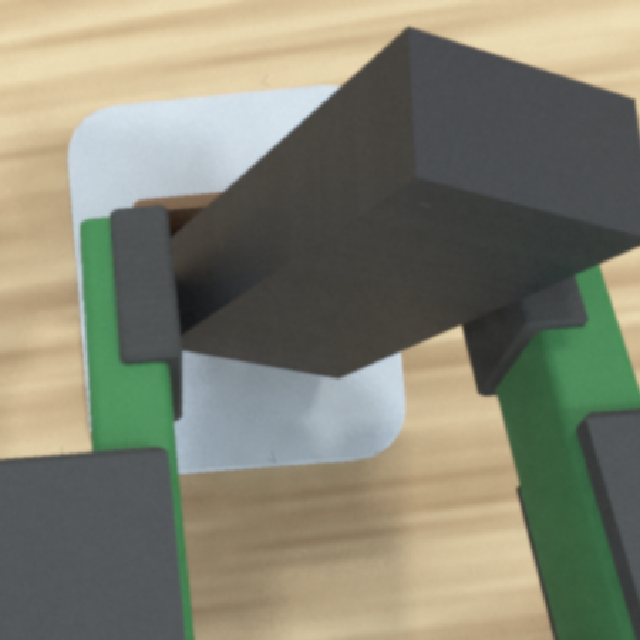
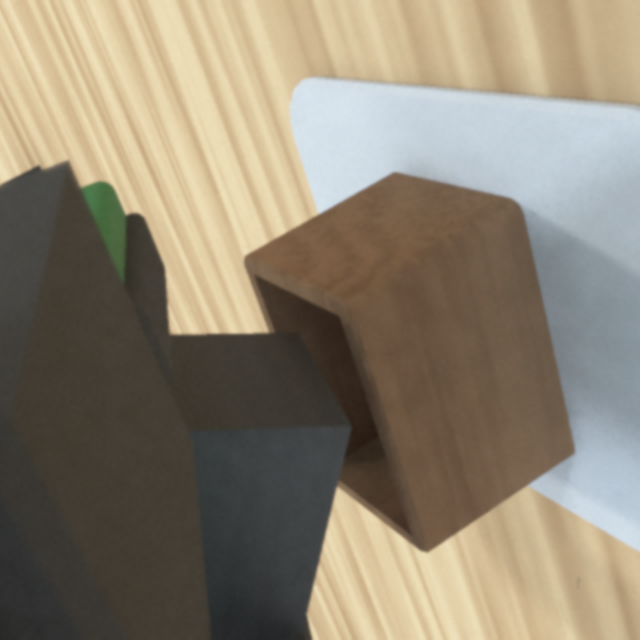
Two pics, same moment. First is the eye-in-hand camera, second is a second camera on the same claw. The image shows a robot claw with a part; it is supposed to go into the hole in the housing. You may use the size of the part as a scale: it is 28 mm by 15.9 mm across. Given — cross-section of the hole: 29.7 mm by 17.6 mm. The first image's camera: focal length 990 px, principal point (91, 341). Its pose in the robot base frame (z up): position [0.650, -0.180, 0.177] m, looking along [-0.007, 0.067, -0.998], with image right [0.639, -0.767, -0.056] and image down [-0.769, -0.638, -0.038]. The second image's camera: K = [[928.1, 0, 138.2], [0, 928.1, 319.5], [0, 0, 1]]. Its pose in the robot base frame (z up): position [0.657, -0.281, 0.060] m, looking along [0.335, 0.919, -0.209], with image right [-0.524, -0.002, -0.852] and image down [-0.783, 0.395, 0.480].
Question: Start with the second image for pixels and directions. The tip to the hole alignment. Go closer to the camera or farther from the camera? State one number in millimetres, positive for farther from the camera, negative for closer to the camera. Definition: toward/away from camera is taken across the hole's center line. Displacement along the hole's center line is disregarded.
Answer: +6
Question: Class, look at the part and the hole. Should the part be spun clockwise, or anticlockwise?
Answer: anticlockwise
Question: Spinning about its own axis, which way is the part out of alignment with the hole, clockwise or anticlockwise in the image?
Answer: It's out clockwise.
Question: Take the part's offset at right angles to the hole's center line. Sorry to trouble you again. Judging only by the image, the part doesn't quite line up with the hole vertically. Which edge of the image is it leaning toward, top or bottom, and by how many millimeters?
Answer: Bottom, 6 mm
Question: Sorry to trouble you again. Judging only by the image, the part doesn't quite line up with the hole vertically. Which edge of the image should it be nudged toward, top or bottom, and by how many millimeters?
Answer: Top, 6 mm
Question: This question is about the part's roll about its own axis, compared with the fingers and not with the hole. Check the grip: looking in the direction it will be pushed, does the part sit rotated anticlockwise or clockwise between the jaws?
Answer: It sits rotated clockwise between the jaws.
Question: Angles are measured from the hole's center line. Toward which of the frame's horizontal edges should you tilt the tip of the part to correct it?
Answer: Toward the top edge
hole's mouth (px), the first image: (246, 259)
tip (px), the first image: (254, 311)
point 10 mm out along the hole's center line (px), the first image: (253, 251)
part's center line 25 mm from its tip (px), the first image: (357, 246)
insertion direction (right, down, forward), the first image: [0.06, 0.04, 1.00]
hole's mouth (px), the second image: (331, 403)
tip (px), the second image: (299, 487)
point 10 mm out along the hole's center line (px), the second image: (258, 448)
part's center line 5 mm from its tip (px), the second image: (252, 490)
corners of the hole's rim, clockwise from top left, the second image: (253, 273), (339, 316), (412, 536), (325, 469)
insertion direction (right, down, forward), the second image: [0.85, -0.48, 0.21]
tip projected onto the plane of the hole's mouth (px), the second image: (378, 437)
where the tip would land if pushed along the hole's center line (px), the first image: (247, 315)
